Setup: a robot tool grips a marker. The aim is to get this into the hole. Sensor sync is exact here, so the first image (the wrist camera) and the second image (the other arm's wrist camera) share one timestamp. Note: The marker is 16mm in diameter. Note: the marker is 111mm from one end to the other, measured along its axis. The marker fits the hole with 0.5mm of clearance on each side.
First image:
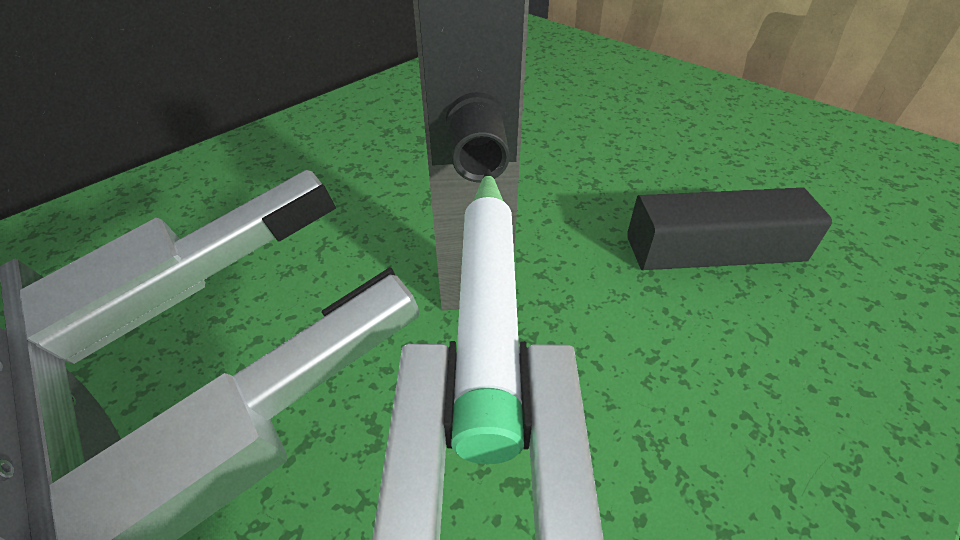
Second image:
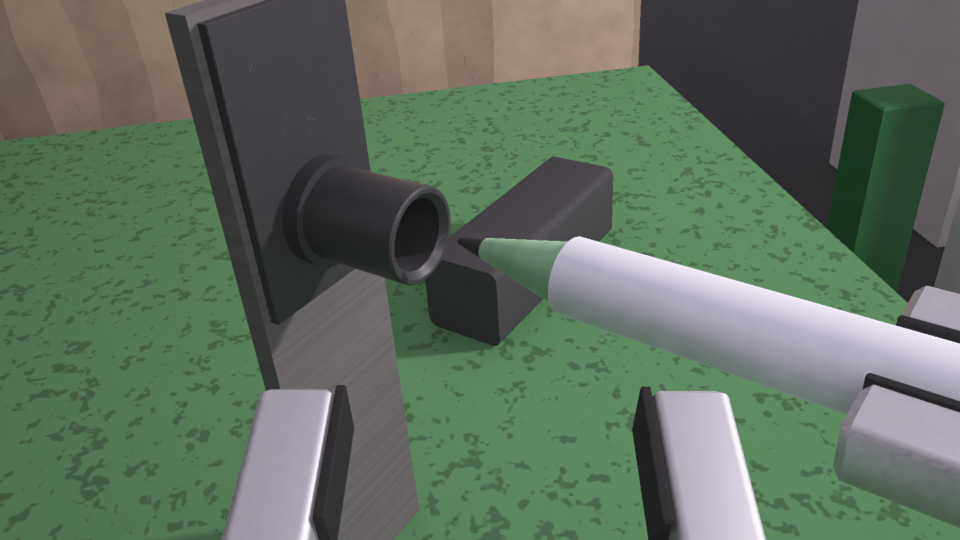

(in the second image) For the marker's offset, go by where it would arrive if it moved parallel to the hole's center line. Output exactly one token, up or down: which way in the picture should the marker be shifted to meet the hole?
down
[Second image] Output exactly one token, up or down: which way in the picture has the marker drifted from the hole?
up
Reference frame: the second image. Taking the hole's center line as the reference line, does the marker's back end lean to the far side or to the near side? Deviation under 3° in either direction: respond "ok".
Near side
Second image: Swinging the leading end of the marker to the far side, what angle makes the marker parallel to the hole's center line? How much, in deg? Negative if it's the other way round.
-5
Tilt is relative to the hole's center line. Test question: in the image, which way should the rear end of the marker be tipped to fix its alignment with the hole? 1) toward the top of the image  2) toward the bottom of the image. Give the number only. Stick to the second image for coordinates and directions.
1
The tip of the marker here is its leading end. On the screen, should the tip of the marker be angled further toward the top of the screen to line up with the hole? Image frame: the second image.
No
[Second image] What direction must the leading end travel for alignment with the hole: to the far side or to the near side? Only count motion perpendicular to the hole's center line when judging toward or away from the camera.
Near side
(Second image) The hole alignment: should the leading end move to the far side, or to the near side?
Near side
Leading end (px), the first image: (488, 170)
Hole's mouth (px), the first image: (481, 159)
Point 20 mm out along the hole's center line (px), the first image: (484, 189)
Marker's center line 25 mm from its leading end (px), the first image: (488, 210)
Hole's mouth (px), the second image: (422, 236)
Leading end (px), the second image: (459, 240)
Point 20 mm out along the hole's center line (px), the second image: (499, 258)
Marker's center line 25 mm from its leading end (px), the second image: (556, 271)
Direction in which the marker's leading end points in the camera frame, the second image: [-0.79, -0.26, 0.56]
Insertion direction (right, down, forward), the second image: [-0.84, -0.25, 0.49]
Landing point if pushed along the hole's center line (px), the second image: (428, 231)
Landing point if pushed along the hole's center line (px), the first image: (486, 158)
